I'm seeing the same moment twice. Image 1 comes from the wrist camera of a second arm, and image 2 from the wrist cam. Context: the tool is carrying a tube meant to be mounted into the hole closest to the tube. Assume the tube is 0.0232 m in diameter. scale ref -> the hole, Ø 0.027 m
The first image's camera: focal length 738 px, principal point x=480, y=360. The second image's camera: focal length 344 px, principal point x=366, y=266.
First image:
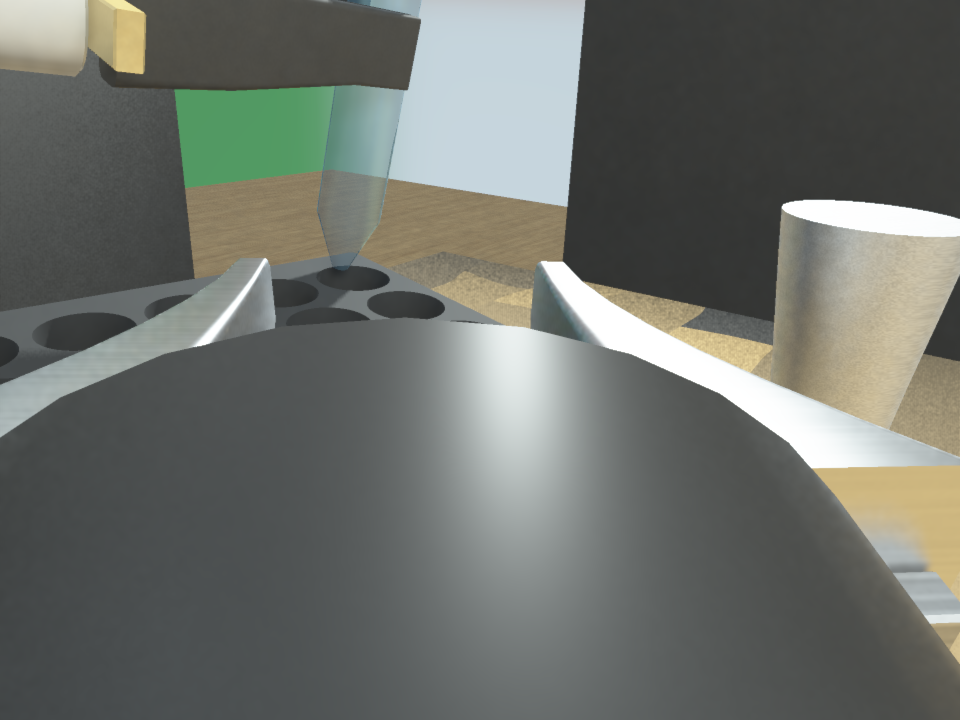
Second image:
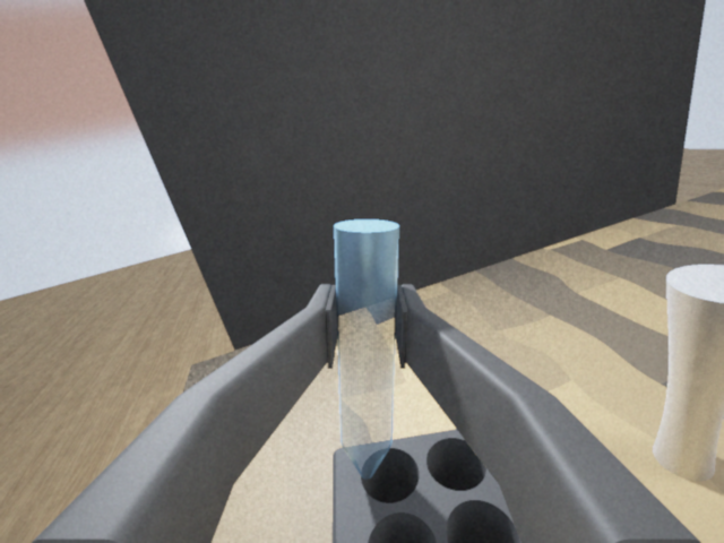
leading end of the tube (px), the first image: x=340, y=267
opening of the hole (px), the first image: x=353, y=277
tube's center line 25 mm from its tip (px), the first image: x=350, y=204
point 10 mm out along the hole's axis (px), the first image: x=354, y=251
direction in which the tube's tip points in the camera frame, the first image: [-0.24, 0.86, 0.46]
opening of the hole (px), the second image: x=389, y=473
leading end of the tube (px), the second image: x=366, y=473
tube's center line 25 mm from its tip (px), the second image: x=366, y=430
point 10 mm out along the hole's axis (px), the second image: x=387, y=458
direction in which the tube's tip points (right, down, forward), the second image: [0.00, 0.95, 0.31]
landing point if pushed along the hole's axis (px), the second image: x=366, y=474
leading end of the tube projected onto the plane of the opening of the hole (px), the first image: x=340, y=268
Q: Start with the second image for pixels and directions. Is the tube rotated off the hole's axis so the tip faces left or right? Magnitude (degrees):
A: 7° left
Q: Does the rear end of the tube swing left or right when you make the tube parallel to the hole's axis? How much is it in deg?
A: 7° left
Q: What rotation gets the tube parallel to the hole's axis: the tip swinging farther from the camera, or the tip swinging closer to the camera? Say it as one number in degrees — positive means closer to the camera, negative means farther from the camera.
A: -4
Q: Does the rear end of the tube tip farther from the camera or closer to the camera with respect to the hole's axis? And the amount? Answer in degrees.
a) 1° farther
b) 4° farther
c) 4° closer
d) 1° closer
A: b
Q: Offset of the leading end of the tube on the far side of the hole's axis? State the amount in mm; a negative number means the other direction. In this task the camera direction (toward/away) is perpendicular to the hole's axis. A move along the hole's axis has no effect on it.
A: 1.7
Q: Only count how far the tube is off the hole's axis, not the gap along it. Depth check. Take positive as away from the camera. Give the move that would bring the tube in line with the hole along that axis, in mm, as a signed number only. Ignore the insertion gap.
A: -1.7
